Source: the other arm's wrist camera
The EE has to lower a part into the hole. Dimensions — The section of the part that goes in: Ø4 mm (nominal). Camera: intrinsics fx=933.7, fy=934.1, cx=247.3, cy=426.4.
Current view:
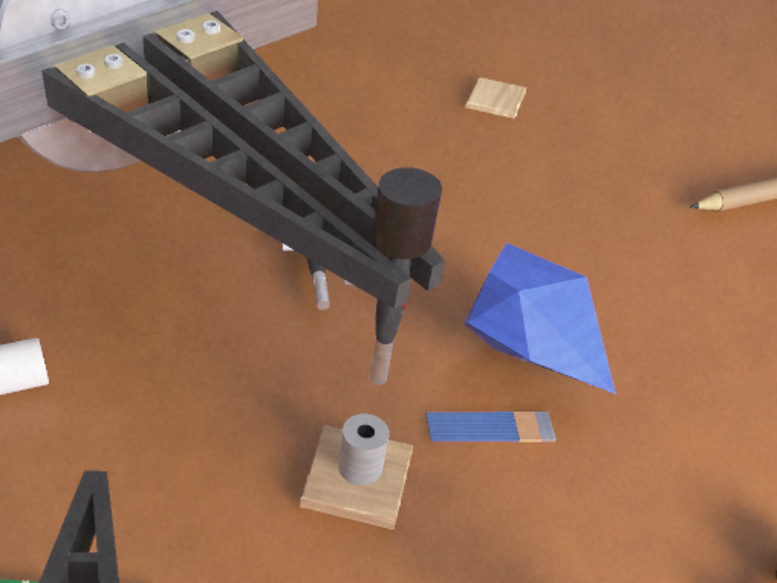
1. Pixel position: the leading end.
x=378, y=378

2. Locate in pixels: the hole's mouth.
x=366, y=431

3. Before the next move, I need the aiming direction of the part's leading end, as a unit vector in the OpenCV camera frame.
[-0.01, 0.64, 0.77]

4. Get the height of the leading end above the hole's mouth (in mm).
20.6 mm

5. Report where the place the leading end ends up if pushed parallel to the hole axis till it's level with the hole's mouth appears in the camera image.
x=368, y=434
